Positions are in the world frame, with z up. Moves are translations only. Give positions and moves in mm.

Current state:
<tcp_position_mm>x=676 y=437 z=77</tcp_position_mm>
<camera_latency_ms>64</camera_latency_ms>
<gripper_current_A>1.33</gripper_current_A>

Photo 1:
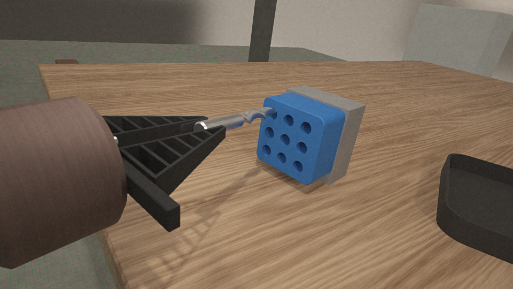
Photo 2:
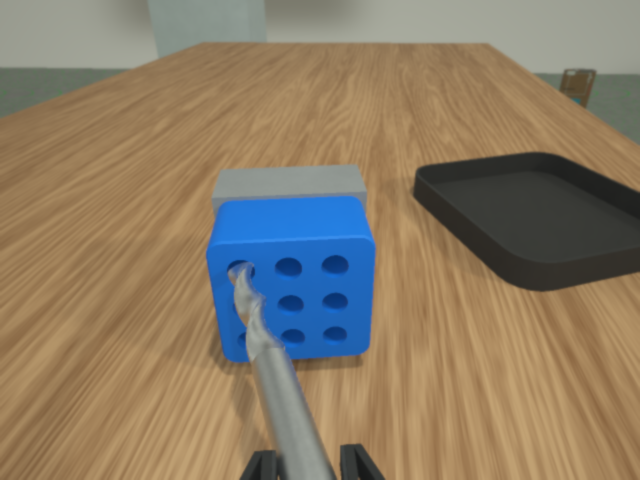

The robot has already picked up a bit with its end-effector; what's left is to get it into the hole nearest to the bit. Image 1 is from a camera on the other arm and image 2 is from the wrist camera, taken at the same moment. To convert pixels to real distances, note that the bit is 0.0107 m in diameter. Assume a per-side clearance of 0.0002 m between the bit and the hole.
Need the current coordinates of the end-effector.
x=676 y=437 z=77
